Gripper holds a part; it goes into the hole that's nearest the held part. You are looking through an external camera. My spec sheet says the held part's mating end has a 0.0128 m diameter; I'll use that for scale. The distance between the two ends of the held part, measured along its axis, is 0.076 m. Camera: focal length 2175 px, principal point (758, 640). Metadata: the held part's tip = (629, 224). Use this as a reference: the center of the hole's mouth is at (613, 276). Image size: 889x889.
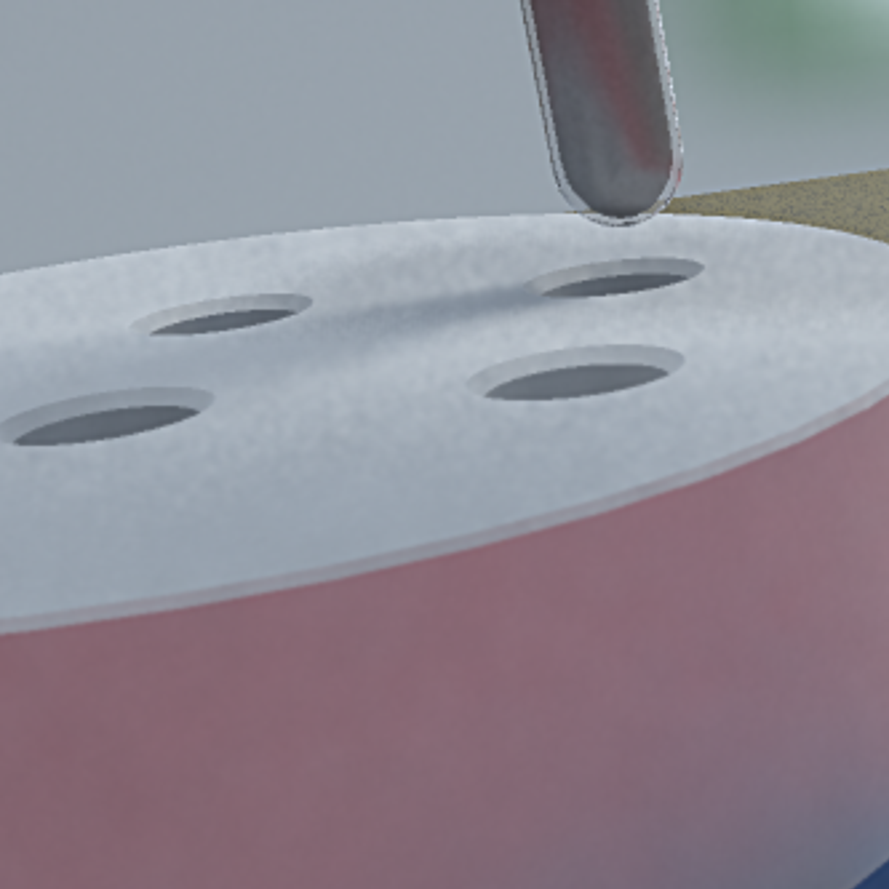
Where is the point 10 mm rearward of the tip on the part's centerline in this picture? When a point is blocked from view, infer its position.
(610, 120)
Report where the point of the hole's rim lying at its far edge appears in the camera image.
(612, 262)
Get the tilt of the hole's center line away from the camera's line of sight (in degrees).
79
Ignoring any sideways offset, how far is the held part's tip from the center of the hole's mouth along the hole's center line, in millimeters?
5.2 mm
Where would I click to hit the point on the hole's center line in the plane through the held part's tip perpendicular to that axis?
(607, 224)
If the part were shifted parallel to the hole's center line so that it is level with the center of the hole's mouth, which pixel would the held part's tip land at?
(635, 276)
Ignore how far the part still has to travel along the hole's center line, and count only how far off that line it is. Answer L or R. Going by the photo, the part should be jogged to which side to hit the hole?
L
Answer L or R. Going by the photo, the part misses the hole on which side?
R
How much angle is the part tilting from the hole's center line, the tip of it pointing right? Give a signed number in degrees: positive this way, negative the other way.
+4
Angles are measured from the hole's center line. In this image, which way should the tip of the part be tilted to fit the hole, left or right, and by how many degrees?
Left, 4 degrees
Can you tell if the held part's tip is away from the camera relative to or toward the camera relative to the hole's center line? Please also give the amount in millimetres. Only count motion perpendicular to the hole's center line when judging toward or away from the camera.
1.0 mm toward
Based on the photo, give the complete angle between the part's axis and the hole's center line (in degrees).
4
